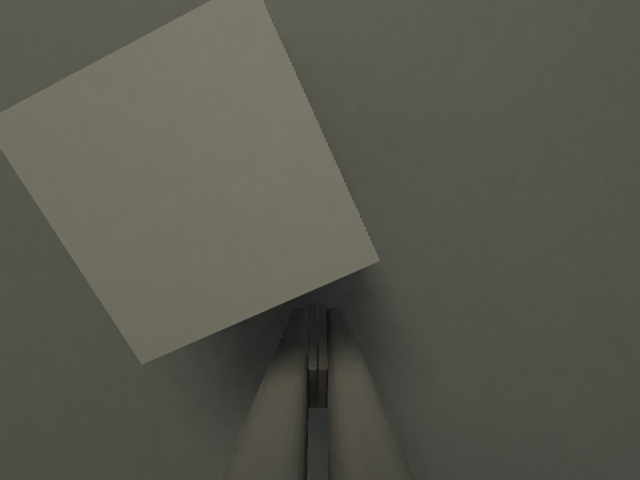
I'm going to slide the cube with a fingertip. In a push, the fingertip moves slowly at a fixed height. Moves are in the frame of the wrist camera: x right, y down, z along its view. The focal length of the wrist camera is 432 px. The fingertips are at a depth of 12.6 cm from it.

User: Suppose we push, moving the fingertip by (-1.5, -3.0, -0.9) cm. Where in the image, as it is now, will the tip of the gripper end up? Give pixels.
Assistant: (263, 221)

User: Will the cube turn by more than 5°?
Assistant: No

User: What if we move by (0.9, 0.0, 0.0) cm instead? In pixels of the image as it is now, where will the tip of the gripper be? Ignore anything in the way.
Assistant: (348, 326)

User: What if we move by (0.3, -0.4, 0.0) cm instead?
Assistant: (328, 312)

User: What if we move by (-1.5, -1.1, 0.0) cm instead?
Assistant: (265, 290)

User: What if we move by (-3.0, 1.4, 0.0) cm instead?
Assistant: (214, 375)
